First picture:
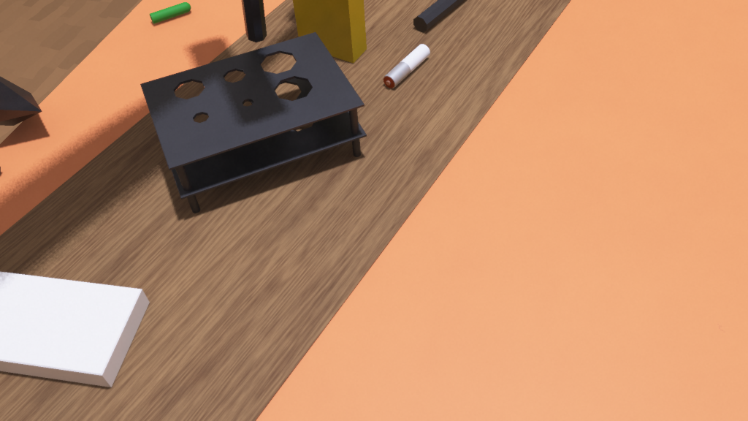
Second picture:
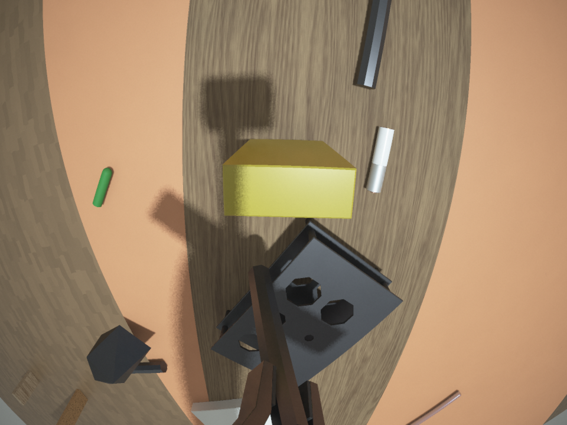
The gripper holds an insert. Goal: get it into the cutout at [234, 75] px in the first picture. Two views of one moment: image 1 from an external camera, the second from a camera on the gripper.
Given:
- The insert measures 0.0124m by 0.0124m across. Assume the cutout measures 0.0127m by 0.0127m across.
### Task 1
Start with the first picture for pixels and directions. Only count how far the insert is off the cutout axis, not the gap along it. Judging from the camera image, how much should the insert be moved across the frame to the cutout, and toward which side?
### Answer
19 mm toward the left
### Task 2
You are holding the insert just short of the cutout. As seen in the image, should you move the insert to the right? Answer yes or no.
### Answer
No
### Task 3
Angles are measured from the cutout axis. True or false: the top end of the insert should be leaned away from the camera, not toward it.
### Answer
True
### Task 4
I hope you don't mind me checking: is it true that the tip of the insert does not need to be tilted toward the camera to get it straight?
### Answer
No
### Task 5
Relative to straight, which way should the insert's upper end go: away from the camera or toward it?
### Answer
Its upper end should go away from the camera.
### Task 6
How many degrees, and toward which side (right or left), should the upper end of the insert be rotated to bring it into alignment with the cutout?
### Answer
3° to the left
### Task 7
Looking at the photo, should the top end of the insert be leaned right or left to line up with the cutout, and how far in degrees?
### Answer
Left, 3°
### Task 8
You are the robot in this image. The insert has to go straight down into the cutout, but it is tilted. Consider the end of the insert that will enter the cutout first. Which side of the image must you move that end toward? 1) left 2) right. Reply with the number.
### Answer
2
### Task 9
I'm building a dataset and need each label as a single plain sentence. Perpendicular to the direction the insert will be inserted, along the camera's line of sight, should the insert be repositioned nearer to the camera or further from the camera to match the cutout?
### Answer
It should be repositioned nearer to the camera.
